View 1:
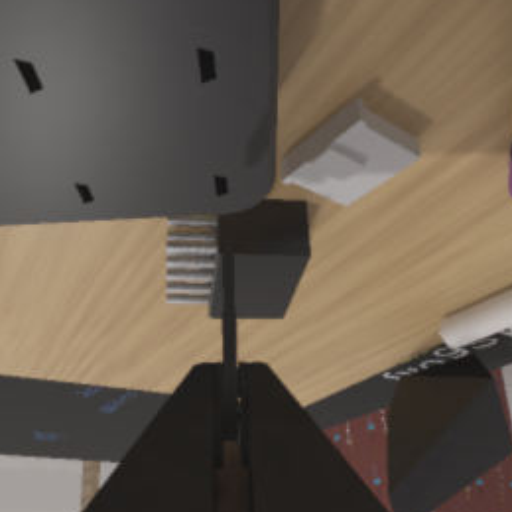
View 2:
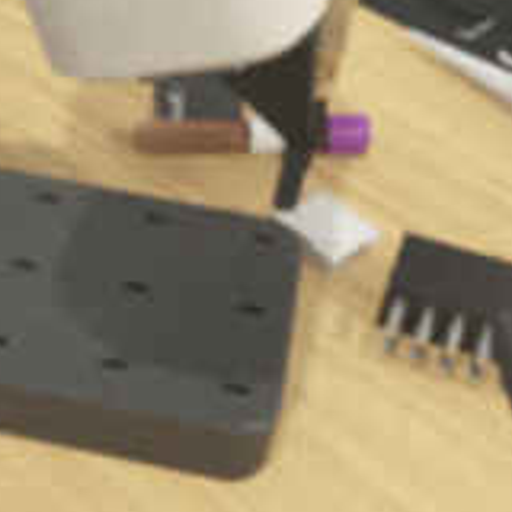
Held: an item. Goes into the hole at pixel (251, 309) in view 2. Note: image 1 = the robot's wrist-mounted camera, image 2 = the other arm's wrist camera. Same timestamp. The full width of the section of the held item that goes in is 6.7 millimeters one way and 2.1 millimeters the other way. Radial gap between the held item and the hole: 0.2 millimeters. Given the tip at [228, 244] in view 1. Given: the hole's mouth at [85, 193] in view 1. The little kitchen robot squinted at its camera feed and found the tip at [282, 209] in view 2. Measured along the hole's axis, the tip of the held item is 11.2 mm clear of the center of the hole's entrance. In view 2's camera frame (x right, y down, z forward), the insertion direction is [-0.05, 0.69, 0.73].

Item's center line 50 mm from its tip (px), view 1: [232, 506]
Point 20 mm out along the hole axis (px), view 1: [79, 283]
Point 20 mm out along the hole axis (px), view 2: [263, 254]
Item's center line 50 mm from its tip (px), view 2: [324, 53]
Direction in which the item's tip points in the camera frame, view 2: [-0.07, 0.67, 0.74]
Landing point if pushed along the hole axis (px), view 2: [275, 239]
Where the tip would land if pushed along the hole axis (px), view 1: [226, 195]
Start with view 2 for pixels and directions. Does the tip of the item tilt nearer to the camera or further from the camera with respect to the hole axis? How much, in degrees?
Further, 0.7°
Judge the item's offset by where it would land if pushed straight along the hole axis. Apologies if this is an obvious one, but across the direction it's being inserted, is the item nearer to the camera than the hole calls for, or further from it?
further
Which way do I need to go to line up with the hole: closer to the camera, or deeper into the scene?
Closer to the camera.
